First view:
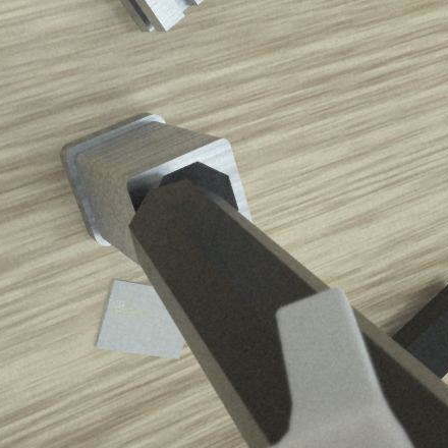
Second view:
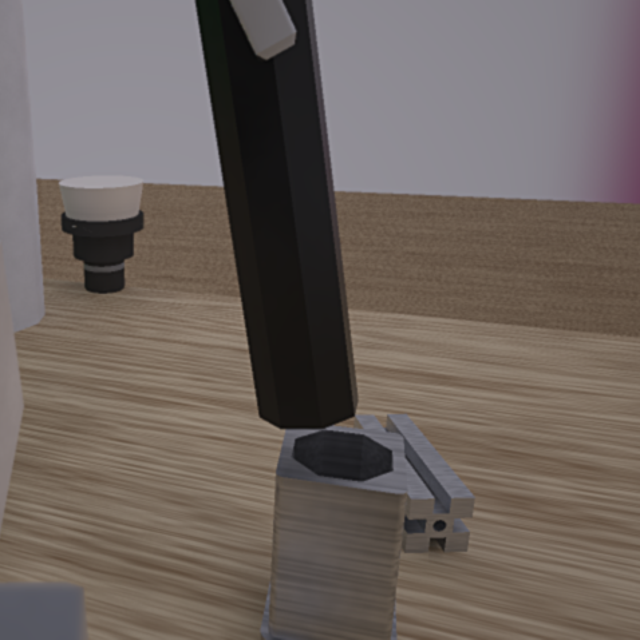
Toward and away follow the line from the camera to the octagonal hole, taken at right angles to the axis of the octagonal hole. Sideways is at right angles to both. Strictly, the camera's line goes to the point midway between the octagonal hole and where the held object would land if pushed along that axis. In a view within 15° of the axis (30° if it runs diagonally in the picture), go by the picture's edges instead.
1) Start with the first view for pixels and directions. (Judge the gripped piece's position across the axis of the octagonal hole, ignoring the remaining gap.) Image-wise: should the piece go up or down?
Up
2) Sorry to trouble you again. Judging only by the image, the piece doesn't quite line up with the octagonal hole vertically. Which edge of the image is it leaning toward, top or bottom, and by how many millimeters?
Bottom, 5.8 mm
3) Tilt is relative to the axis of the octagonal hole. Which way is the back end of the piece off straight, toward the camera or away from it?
Toward the camera, by 6.8°.
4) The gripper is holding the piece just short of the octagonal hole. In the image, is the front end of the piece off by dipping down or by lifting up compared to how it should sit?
up
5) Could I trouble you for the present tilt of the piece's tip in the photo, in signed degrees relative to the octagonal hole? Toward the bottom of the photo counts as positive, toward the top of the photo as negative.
-7.3°
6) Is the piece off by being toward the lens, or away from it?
Toward the lens, 7.0 mm.
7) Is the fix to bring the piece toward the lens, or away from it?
Away from the lens, 7.0 mm.
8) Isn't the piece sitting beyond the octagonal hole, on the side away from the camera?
No
